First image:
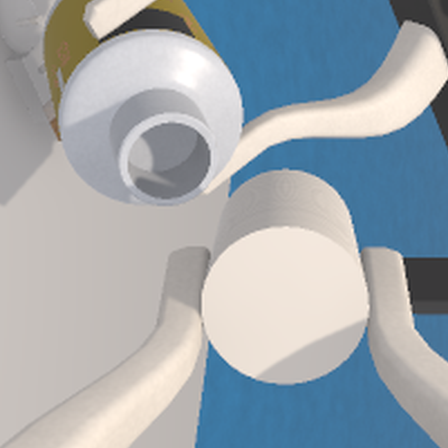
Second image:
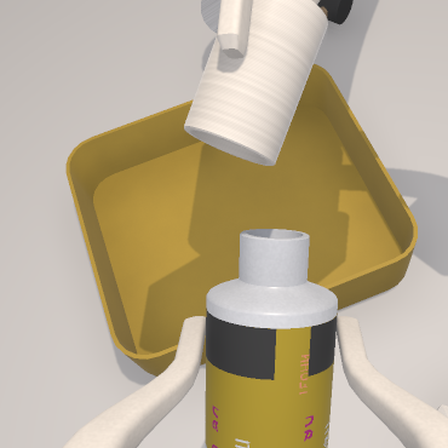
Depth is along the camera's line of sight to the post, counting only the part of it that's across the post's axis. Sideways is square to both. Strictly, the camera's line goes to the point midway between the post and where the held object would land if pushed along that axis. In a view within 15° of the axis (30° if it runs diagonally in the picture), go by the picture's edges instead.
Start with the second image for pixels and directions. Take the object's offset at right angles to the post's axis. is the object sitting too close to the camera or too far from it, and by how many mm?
too close to the camera, 10.5 mm
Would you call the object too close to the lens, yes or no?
Yes
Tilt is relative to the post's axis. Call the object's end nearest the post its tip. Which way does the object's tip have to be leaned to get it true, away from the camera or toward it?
Away
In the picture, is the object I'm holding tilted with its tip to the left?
Yes
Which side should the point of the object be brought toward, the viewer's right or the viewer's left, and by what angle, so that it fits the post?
The viewer's right, 19°
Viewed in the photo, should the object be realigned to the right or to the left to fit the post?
Right
